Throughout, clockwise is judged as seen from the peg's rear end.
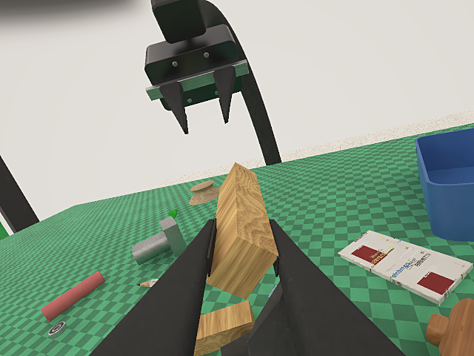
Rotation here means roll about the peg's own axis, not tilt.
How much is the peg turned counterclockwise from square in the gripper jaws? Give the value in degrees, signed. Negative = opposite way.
-29
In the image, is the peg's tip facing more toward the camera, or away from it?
away
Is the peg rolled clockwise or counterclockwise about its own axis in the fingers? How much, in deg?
clockwise, 29°
